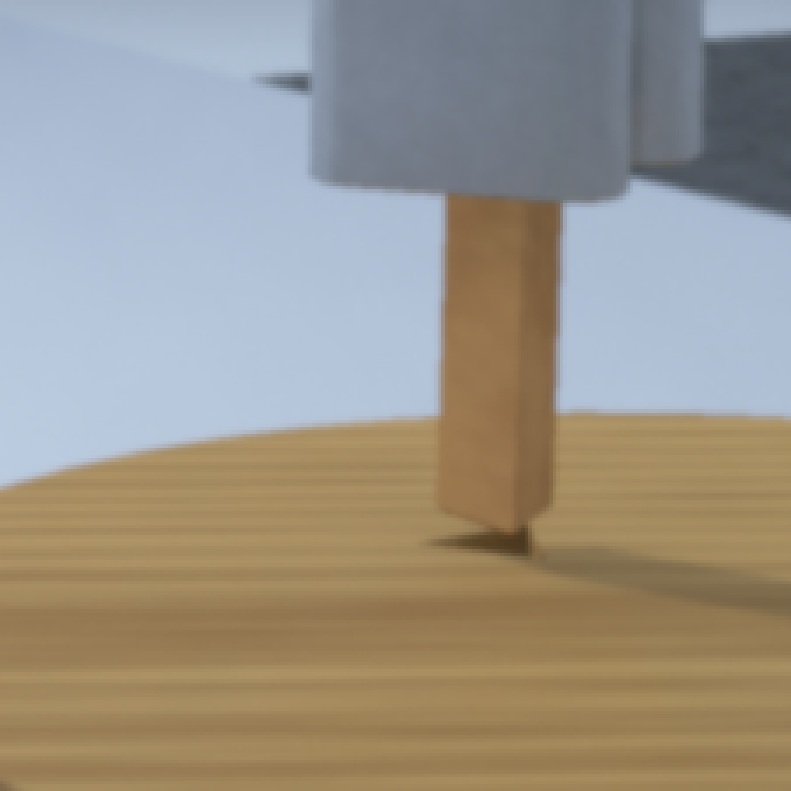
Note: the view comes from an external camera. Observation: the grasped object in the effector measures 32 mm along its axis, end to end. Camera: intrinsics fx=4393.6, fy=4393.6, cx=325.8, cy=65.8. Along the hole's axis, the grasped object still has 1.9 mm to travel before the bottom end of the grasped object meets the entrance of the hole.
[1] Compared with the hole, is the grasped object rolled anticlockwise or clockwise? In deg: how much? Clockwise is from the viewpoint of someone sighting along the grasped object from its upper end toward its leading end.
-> 27° clockwise
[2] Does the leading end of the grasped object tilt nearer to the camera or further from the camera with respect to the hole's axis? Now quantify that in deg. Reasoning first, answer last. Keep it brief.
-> Leading end at x=500, y=519
10 mm back along its center line: x=505, y=361
If it were straight, that would be at x=503, y=361
The difference has a component of 0.2 px nearer to the camera
At about 3.55 px/mm, that's 0.2 / 3.55 = 0.1 mm
Its upper end leans asin(0.1 / 10) = 1° that way, so its leading end points further from the camera
So: 1° further
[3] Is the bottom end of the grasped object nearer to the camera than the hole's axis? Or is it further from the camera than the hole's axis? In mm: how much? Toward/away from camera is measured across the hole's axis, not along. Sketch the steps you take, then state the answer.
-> Leading end at x=500, y=519, hole at x=497, y=542
Gap along the axis ≈ 1.9 mm
Pushed straight in, it lands at x=500, y=550
Its miss has a component of 7.7 px nearer to the camera
Scale that way ≈ 4.19 px/mm
Offset = 7.7 / 4.19 = 1.8 mm
So: 1.8 mm nearer
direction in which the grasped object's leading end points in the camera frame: [-0.02, 0.99, 0.16]
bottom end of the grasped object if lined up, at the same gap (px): x=498, y=512
